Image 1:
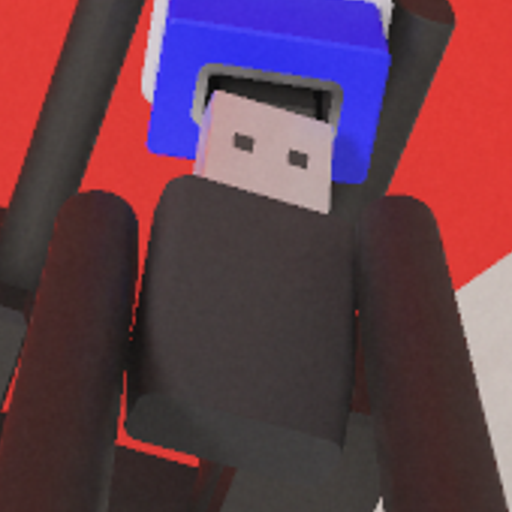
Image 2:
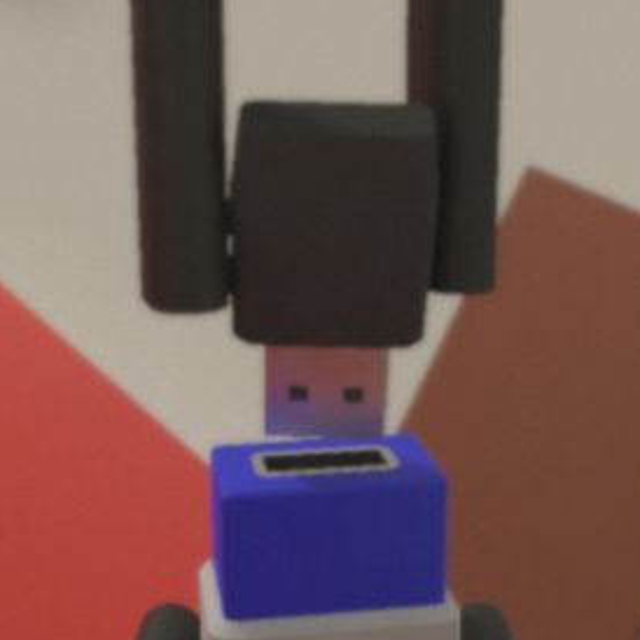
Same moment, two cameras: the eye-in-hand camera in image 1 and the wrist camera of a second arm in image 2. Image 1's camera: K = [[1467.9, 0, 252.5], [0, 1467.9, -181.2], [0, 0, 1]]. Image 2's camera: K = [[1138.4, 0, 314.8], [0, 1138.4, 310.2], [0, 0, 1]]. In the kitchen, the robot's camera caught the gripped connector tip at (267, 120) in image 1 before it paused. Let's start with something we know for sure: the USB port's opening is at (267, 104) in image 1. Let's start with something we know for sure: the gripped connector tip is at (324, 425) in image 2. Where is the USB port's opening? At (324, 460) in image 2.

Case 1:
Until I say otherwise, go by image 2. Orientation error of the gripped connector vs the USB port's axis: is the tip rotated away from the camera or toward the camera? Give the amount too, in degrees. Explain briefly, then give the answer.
If it were straight, the gripped connector would be seen about 72° from end-on
It's seen about 51° from end-on
Its tail end leans 72 - 51 = 21° toward the camera, so its tip points away from the camera
=> away, 21°
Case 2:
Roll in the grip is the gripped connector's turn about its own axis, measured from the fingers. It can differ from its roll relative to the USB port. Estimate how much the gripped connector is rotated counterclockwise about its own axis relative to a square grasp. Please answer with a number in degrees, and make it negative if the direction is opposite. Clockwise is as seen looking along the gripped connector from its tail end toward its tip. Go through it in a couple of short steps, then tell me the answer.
Across its tip, its midline runs from (264, 423) to (383, 426)
Square in the fingers, that would run from (266, 435) to (380, 415)
So it's rolled about 18° clockwise
=> -18
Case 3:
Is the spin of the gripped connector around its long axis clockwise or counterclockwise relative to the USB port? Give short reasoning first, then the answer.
Across its tip, its midline runs from (264, 423) to (383, 426)
Matched to the USB port, that would run from (264, 430) to (382, 420)
So it's rolled about 10° clockwise
=> clockwise
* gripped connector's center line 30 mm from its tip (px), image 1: (237, 401)
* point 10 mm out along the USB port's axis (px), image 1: (268, 151)
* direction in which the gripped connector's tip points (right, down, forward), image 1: [0.09, -0.57, 0.82]
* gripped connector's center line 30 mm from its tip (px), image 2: (334, 153)
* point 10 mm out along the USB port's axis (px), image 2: (324, 365)
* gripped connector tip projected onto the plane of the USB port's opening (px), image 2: (324, 460)
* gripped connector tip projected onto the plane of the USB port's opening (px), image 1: (267, 103)
